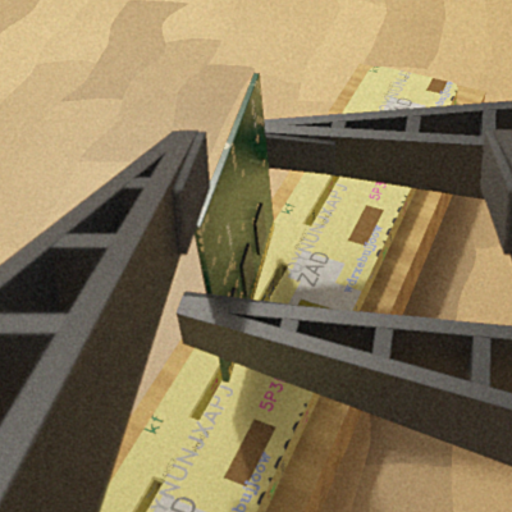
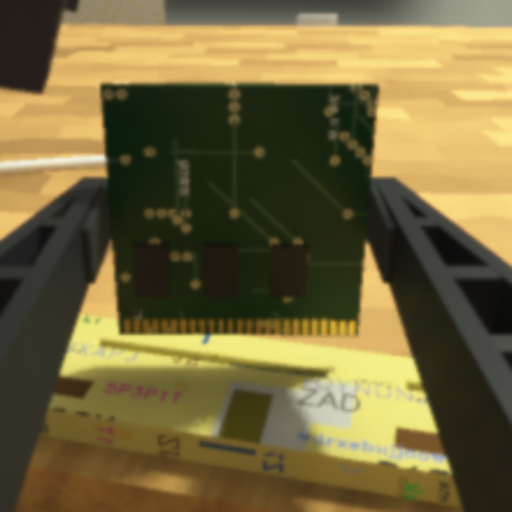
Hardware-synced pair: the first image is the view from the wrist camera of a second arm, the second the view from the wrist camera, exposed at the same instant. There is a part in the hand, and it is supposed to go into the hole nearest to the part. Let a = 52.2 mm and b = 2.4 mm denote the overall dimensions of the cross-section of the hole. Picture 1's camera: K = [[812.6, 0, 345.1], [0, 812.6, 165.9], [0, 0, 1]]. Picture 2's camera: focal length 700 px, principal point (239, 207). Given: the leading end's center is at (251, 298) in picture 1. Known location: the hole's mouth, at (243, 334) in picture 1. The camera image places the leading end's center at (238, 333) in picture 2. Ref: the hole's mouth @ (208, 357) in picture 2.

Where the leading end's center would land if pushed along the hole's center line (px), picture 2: (238, 360)
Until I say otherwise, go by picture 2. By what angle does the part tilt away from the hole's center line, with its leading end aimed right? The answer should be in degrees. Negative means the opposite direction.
0
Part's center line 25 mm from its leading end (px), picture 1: (242, 234)
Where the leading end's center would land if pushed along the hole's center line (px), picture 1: (253, 314)
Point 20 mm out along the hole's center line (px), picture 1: (236, 286)
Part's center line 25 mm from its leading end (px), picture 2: (238, 229)
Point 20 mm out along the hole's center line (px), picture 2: (206, 278)
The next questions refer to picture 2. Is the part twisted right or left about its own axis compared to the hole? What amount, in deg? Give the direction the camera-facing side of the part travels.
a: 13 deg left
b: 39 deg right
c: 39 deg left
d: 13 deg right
d
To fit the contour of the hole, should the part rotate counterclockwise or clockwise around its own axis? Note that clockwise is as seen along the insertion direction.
Clockwise
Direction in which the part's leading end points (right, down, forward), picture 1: [0.01, 0.74, 0.67]
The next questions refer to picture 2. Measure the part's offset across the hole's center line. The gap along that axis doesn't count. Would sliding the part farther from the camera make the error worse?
No
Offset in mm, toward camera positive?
1.2 mm
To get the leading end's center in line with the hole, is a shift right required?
No
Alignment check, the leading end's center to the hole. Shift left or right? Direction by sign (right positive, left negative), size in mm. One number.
-6.7
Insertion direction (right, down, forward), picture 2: [0.00, 0.92, 0.40]
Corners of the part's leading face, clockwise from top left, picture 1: (268, 229), (274, 230), (229, 381), (223, 380)
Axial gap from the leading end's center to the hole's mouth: 6.9 mm
